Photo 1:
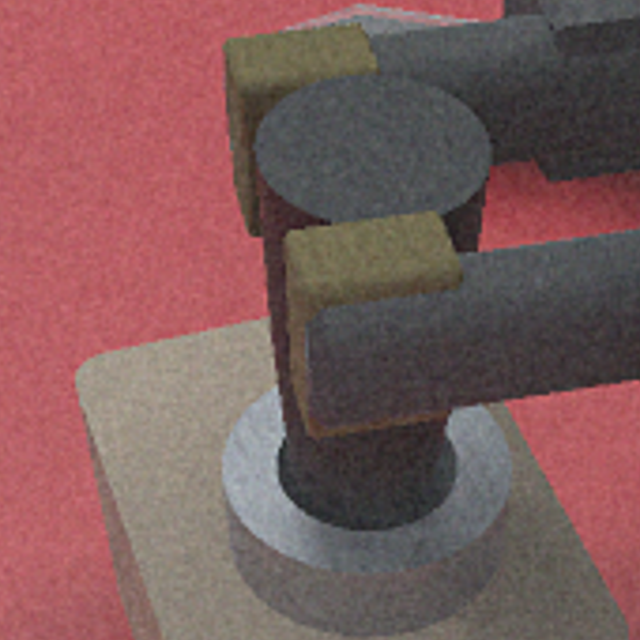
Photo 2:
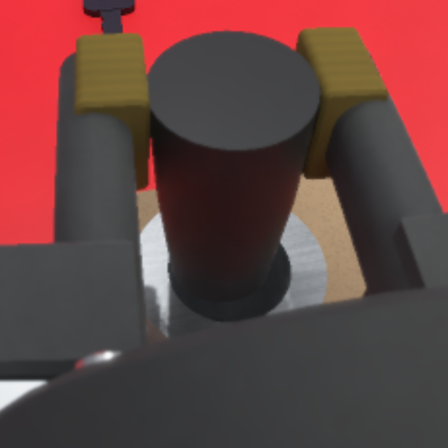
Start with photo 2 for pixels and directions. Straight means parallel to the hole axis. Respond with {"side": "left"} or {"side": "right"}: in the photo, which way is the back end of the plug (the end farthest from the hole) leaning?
{"side": "left"}
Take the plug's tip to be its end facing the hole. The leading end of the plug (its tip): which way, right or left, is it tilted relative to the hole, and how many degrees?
Right, 2°
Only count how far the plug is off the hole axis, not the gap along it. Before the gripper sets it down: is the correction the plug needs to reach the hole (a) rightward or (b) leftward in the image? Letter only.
a
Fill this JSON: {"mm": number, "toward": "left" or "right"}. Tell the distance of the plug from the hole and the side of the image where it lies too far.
{"mm": 1.9, "toward": "left"}
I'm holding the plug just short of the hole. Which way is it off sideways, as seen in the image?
Left.
